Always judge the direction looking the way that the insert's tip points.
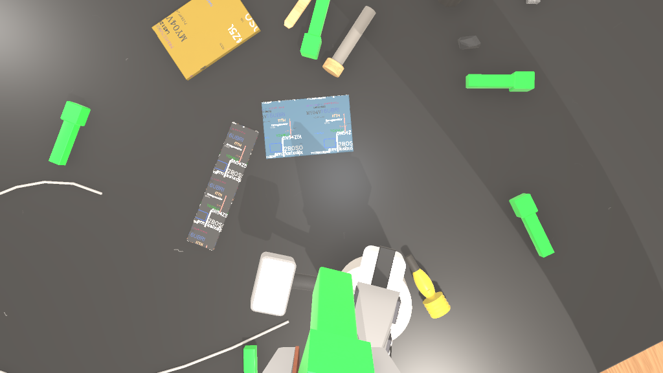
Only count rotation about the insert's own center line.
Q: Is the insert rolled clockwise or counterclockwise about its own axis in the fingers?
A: Clockwise
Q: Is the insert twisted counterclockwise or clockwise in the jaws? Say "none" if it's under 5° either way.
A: Clockwise
